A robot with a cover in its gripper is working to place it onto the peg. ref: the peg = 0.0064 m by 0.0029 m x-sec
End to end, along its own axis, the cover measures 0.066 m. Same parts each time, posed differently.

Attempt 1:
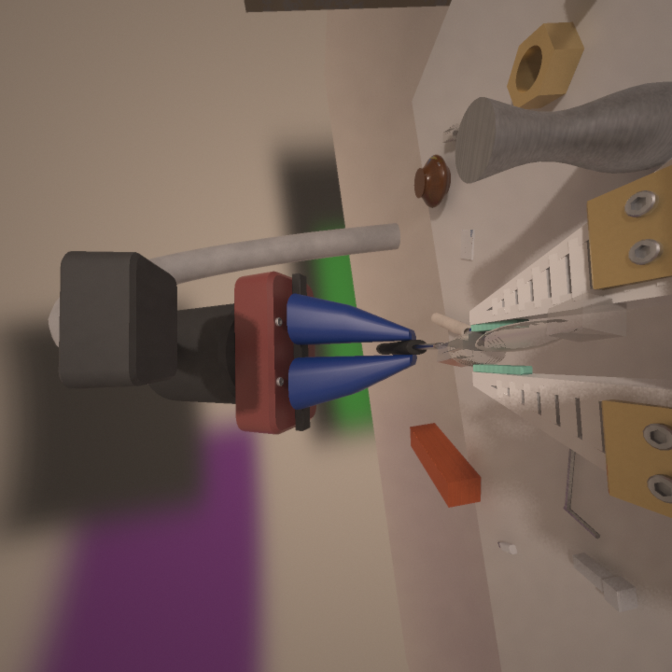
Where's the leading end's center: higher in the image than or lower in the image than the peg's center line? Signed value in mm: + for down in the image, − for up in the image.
4.3
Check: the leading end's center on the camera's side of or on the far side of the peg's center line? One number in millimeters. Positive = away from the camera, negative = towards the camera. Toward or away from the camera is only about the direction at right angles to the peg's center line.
-0.1
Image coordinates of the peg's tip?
(440, 345)
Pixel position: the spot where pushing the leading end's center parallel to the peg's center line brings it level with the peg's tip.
(441, 355)

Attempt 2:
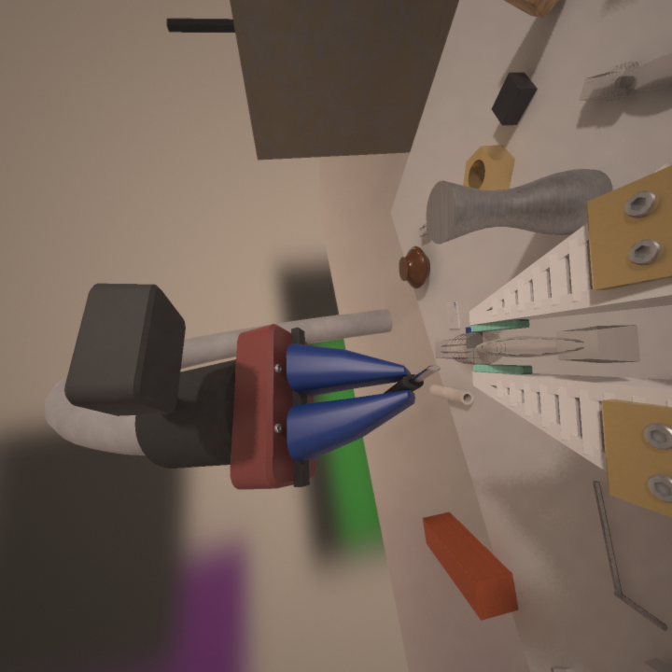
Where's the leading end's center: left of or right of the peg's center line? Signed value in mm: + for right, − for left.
-0.8
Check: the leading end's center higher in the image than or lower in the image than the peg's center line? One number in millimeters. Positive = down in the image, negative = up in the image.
-3.4
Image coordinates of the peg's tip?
(434, 368)
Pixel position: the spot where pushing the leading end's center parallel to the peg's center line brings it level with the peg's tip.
(431, 360)

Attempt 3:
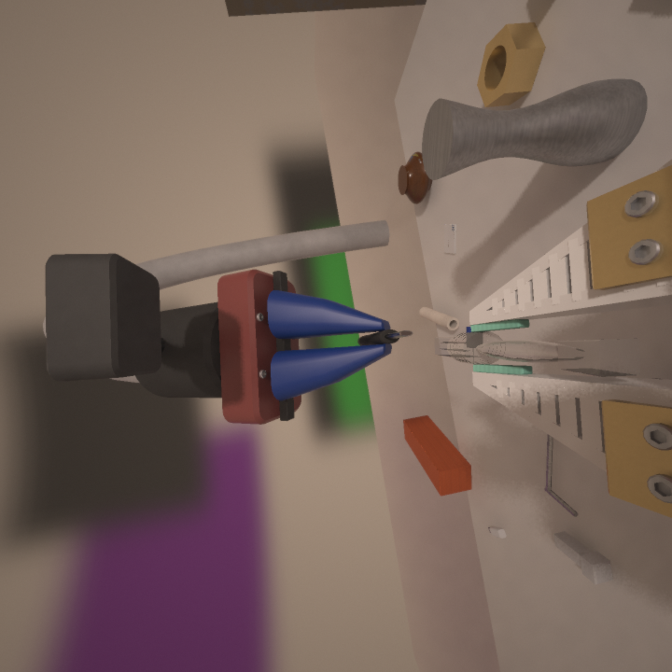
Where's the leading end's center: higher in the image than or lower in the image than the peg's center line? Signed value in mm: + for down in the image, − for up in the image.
7.1
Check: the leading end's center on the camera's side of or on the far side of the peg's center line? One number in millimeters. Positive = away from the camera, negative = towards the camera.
9.3
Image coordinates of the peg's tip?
(406, 333)
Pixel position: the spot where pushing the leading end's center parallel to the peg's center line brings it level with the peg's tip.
(428, 346)

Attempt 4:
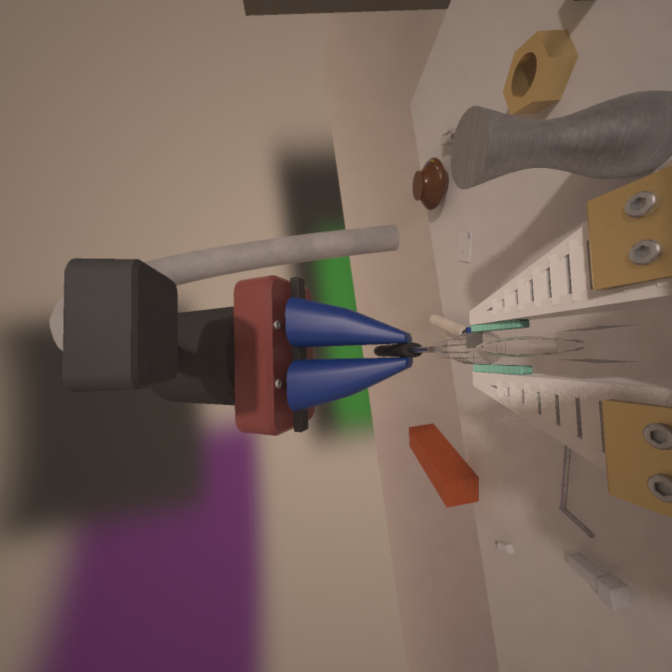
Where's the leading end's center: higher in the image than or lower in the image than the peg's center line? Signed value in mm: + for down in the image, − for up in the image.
0.0
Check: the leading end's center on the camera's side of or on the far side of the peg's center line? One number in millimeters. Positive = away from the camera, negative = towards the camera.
0.0
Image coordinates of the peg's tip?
(435, 349)
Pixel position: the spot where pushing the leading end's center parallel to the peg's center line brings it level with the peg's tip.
(435, 349)

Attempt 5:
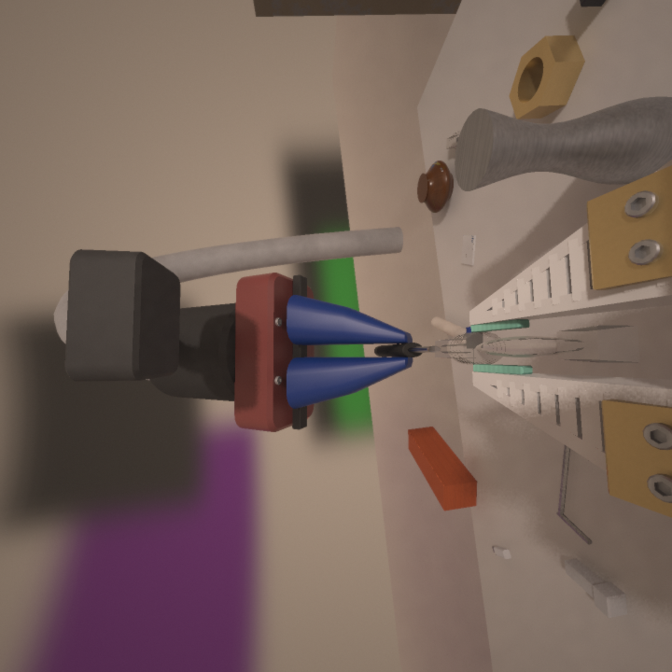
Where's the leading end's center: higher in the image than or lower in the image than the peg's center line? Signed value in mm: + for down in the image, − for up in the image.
0.2
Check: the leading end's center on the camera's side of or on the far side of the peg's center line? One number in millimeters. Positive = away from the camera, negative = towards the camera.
0.1
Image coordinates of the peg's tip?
(434, 349)
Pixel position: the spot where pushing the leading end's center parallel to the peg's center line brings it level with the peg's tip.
(434, 349)

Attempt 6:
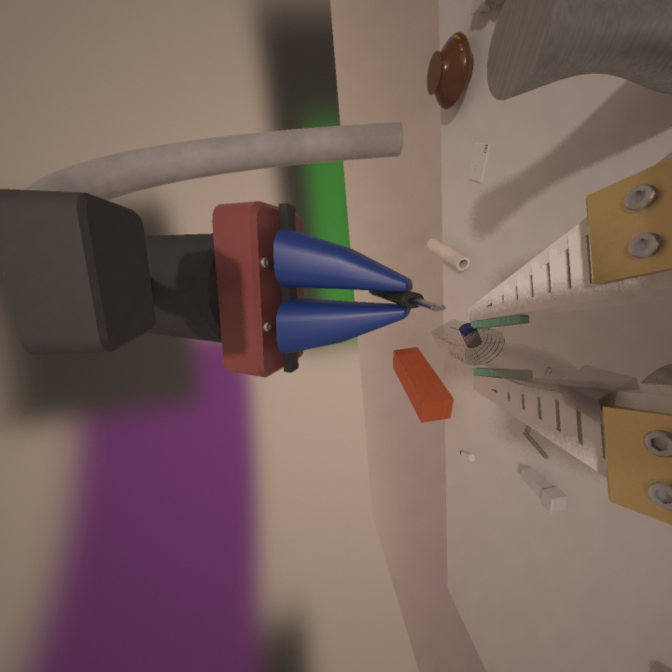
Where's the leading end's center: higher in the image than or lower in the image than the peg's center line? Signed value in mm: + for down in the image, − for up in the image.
8.1
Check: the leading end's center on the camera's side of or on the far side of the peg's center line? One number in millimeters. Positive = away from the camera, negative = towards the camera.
4.8
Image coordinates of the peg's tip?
(439, 308)
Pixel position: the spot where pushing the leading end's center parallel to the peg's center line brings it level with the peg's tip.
(441, 330)

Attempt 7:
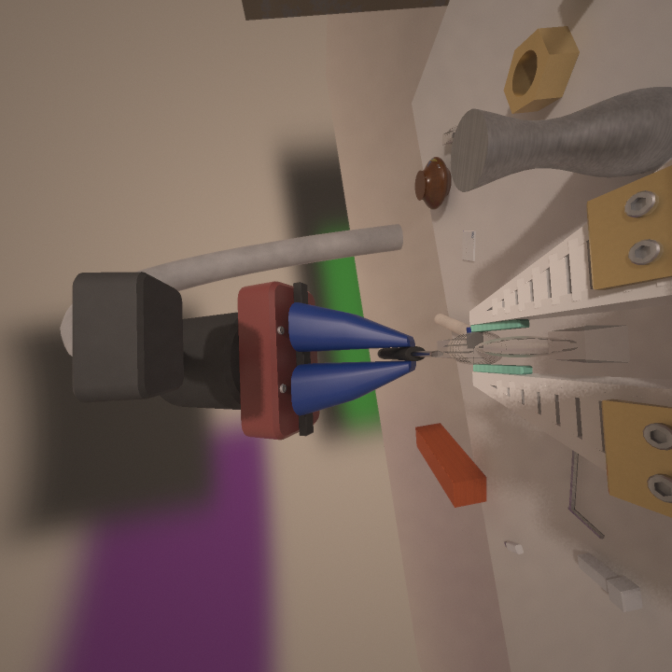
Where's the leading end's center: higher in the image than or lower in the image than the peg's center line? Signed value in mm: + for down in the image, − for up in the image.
-1.9
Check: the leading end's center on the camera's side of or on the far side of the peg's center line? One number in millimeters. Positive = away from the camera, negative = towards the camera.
0.4
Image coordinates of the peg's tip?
(437, 353)
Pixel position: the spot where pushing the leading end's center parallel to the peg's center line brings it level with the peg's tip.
(437, 349)

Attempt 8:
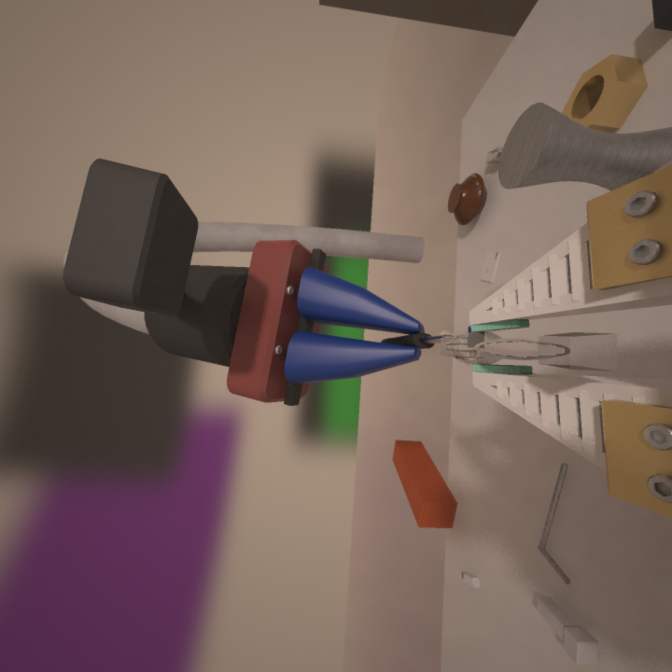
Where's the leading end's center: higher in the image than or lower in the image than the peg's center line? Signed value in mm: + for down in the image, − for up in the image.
3.7
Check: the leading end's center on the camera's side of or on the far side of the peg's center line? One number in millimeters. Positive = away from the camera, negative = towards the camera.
-0.7
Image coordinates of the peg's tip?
(450, 338)
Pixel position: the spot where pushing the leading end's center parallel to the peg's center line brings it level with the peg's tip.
(449, 347)
